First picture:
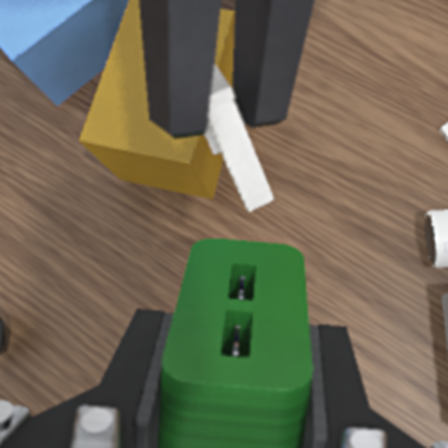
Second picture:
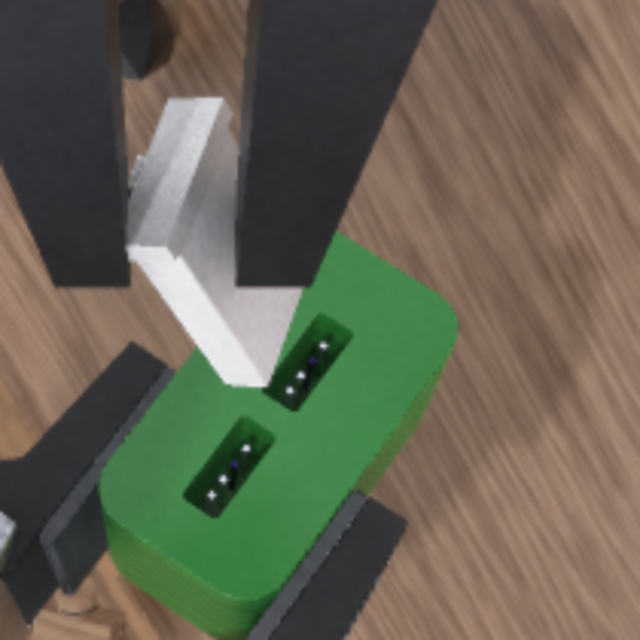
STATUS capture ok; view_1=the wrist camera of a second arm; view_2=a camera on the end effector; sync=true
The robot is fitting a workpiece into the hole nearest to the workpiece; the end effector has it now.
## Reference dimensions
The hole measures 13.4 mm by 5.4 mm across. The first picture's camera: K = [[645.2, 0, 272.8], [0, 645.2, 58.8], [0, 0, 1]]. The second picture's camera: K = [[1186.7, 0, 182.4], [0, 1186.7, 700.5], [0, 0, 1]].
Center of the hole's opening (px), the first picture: (237, 332)
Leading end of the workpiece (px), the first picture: (253, 189)
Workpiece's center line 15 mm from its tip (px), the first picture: (223, 120)
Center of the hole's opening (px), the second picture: (229, 466)
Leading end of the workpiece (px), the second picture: (266, 330)
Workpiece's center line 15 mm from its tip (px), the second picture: (206, 234)
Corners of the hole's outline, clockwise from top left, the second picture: (242, 413), (278, 436), (216, 520), (179, 496)
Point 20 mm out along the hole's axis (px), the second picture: (236, 390)
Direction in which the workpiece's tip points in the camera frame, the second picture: [0.42, 0.31, 0.85]
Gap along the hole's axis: 27.2 mm
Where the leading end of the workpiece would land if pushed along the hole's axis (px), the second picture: (251, 444)
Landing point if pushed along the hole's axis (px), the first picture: (241, 319)
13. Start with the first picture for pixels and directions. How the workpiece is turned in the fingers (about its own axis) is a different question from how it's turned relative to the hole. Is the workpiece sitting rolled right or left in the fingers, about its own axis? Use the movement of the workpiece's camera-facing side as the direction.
Left
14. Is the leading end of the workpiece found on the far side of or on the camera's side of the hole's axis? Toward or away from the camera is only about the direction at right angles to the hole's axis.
Far side
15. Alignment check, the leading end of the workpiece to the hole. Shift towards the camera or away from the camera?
Towards
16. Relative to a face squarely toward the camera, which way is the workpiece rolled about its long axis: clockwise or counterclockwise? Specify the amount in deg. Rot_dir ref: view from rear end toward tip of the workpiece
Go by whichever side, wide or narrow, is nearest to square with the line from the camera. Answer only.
2 degrees counterclockwise
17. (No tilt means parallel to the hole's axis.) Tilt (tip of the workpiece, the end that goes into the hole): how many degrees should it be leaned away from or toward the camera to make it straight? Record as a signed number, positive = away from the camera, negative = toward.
-9°
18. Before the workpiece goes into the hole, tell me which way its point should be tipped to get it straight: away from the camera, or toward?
Toward
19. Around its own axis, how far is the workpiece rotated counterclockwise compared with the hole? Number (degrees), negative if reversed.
16
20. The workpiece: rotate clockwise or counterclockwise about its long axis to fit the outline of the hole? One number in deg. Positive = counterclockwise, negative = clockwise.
-16
